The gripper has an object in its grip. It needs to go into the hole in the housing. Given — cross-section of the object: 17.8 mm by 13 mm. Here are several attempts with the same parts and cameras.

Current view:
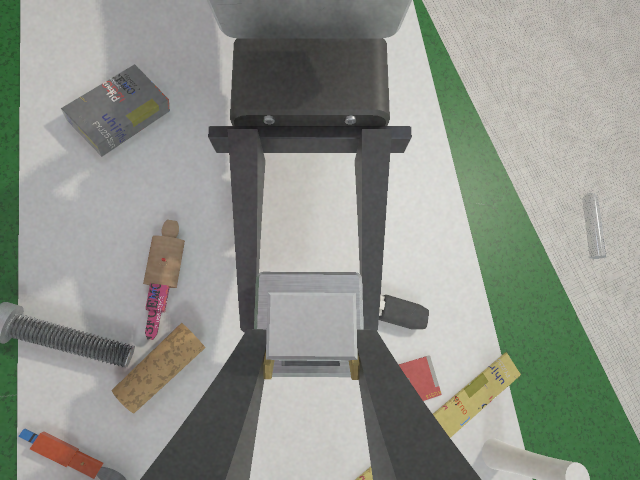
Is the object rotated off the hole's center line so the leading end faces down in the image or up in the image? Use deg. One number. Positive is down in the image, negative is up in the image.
0
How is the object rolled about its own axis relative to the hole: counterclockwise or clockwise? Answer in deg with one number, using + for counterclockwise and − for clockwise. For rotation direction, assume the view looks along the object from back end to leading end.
0
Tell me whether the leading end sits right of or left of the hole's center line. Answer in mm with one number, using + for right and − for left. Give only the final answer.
+0.3
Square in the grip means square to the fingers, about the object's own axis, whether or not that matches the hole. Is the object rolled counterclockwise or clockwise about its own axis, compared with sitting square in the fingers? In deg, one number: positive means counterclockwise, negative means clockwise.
0
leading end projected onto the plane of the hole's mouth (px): (311, 341)

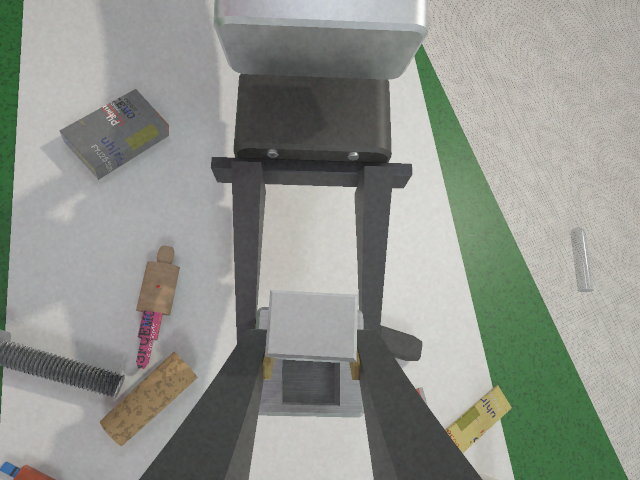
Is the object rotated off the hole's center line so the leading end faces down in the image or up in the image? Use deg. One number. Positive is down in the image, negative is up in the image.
-2
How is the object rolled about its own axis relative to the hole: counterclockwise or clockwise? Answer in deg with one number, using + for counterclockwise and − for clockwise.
-2
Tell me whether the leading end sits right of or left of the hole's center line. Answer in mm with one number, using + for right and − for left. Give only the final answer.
+0.1
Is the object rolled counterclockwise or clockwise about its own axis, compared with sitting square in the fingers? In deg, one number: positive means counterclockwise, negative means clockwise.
-3
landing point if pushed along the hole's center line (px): (311, 343)

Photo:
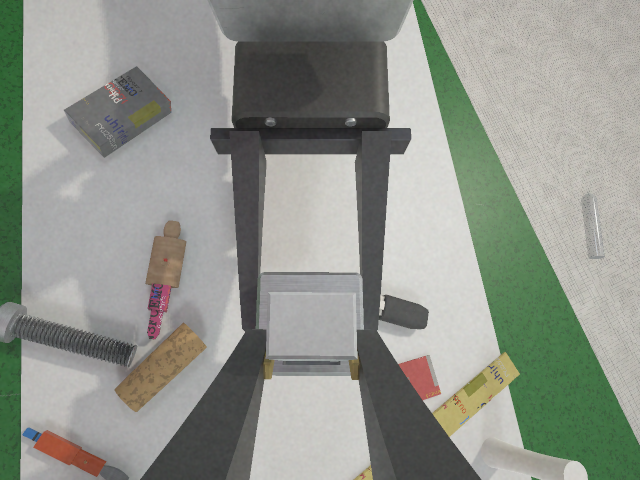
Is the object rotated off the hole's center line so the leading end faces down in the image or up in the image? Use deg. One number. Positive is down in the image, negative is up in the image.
0
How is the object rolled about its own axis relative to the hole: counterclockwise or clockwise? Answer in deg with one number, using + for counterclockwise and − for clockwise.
0
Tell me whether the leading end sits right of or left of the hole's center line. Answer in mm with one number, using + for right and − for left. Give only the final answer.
0.0
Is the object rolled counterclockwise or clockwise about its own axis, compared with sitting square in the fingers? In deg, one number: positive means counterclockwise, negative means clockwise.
0
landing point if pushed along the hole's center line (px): (311, 342)

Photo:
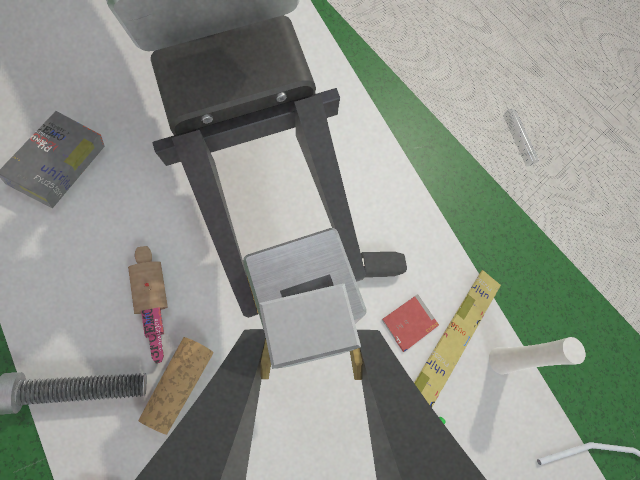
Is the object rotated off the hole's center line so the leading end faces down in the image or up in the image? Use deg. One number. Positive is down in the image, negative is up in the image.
0
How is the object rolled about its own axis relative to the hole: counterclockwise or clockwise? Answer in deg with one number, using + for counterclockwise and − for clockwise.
-5
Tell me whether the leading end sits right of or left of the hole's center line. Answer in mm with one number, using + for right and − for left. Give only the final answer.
-0.4
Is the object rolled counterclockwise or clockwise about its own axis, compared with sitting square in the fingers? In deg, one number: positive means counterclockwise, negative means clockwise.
+13
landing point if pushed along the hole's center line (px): (310, 342)

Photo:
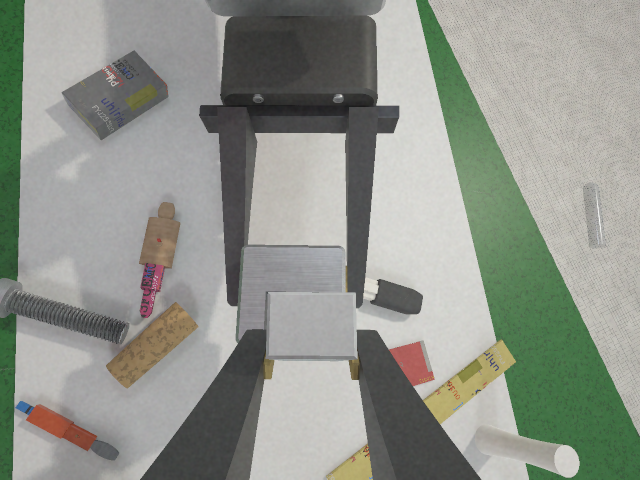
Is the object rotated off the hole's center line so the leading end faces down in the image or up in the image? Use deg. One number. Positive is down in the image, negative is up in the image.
0
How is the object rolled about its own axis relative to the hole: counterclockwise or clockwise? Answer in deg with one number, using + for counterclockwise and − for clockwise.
+1
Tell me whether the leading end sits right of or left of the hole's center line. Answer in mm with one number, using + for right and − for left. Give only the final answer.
+6.8
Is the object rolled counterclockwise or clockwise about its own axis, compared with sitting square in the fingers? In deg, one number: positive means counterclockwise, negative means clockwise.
0
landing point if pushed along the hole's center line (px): (311, 341)

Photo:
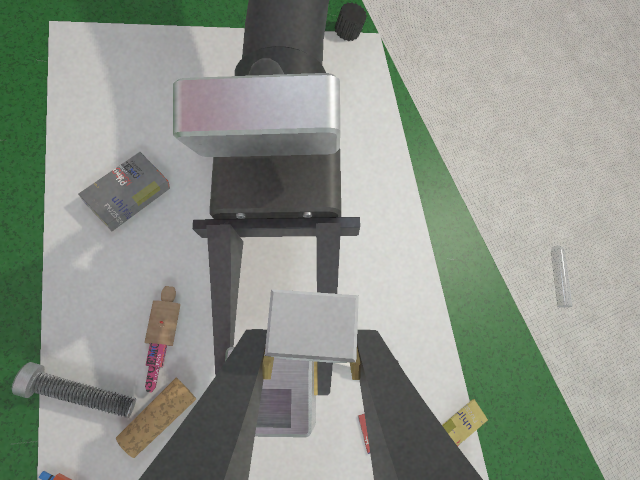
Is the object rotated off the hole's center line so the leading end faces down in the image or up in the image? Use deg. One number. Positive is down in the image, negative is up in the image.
-3
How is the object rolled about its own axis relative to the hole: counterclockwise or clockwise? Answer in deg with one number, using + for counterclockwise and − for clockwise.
-4
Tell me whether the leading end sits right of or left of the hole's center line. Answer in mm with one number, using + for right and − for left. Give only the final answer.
+21.7
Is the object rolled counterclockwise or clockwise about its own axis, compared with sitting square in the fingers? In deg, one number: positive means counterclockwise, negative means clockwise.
-4
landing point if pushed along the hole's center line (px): (317, 351)

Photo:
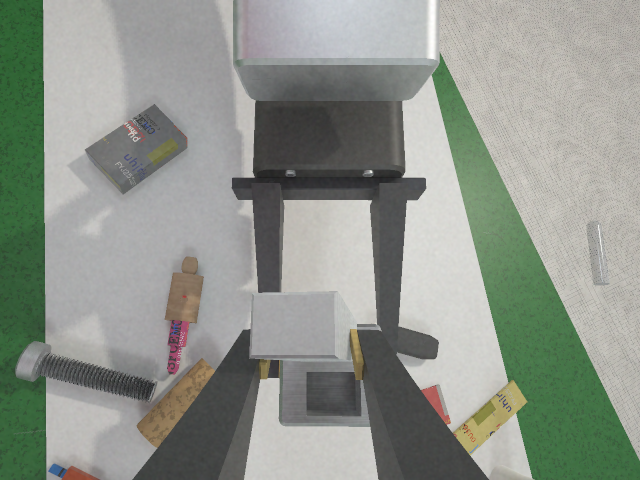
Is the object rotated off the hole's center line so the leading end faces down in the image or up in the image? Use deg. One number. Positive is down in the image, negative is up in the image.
0
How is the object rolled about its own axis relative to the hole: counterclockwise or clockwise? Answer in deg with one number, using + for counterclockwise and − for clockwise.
0
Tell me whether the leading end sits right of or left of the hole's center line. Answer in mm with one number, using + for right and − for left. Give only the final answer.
-1.4
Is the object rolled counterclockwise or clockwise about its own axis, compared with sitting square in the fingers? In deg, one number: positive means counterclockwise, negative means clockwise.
0
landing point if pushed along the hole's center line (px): (329, 344)

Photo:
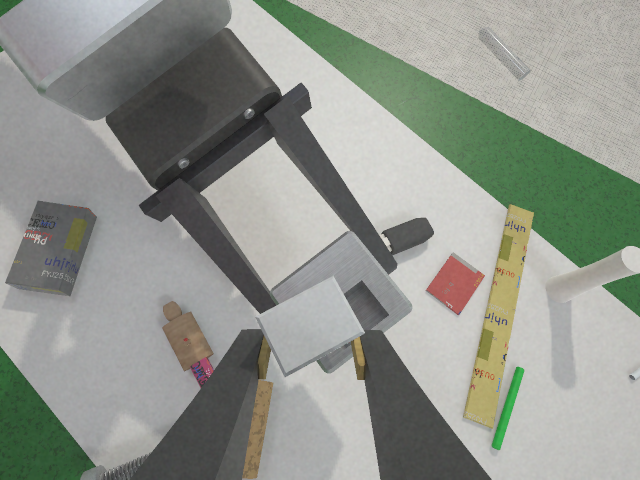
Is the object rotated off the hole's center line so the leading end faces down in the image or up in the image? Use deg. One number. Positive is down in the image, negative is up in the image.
+4
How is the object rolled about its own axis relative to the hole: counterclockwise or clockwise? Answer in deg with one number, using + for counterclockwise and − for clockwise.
-9
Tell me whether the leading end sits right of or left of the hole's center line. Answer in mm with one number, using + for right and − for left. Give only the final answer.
-14.4
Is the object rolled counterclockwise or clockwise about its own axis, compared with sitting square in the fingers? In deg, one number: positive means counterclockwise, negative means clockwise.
+28
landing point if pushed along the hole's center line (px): (312, 340)
